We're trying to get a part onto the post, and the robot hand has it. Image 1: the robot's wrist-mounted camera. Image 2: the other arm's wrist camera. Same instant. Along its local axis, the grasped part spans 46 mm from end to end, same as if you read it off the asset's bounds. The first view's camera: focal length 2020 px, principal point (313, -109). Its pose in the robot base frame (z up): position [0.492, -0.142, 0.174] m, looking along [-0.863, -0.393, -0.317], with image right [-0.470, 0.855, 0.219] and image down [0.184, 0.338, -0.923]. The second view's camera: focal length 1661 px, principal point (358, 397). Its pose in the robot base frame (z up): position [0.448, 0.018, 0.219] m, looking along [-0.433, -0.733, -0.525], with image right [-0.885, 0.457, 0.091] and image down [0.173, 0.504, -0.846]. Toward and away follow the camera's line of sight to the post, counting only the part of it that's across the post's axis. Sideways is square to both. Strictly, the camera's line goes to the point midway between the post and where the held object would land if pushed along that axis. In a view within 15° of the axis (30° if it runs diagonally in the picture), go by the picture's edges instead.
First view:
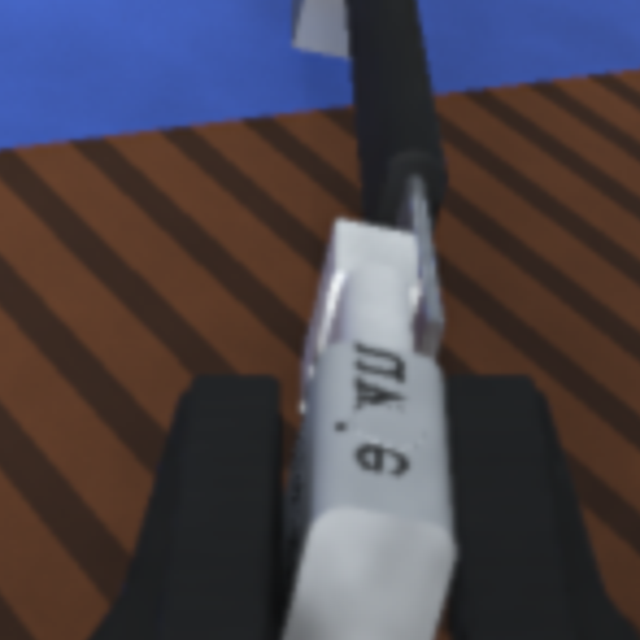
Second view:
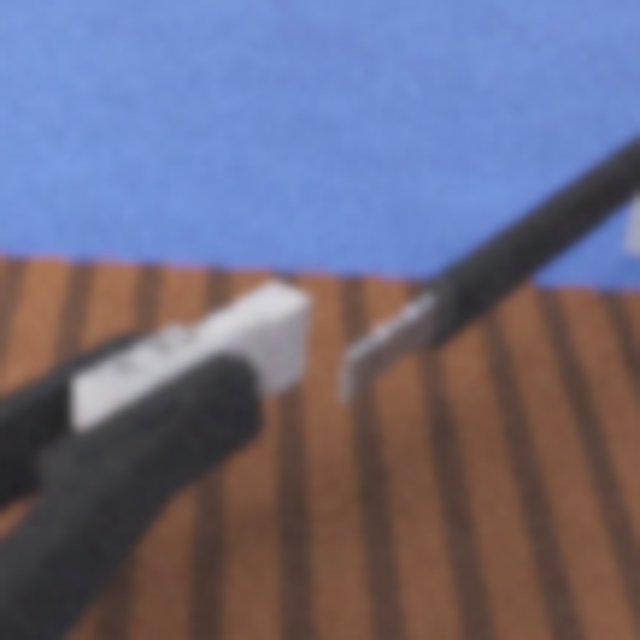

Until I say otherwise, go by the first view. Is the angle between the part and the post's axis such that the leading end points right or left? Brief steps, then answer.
Leading end at (359, 295)
30 mm back along its center line: (360, 489)
If it were straight, that would be at (374, 492)
The difference has a component of 13.8 px left
At about 12.63 px/mm, that's 13.8 / 12.63 = 1.1 mm
Its rear end leans asin(1.1 / 30) = 2° that way, so its leading end points right
Final answer: right

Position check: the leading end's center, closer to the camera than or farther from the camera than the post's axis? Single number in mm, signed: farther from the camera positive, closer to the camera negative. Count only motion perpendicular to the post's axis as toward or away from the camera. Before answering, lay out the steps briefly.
The first view: leading end at (359, 295), post at (425, 360)
The second view: leading end at (288, 329), post at (344, 379)
Let g be the gap along the axis, d the offset away from the first view's camera, and s the offset to the right in the first view
s ≈ -5.6 mm
In the first view it looks -6.5 mm out along the axis: 0.54 g + 0.84 d + 0.02 s = -6.5
In the second view it looks -12.3 mm across the axis (down is positive): 0.85 d + 0.52 s = -12.3
Solving: g = 5.4 mm, d = -11.0 mm
Final answer: -11.0

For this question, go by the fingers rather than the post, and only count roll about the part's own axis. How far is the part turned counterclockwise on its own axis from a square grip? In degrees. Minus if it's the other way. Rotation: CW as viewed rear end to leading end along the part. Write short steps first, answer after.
Across its leading end, its midline runs from (319, 288) to (400, 303)
Square in the fingers, that would run from (318, 296) to (401, 295)
So it's rolled about 13° clockwise
Final answer: -13

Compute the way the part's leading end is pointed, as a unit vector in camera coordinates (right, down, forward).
[0.02, -0.32, 0.95]

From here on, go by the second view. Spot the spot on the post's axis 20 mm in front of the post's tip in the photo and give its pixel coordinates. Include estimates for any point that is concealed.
(278, 427)

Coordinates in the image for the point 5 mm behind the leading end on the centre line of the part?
(270, 340)

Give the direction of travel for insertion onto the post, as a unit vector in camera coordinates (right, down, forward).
[0.54, -0.40, 0.74]

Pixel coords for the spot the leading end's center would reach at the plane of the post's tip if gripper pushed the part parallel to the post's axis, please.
(306, 318)

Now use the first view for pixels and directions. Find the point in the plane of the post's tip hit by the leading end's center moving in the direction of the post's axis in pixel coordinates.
(357, 267)
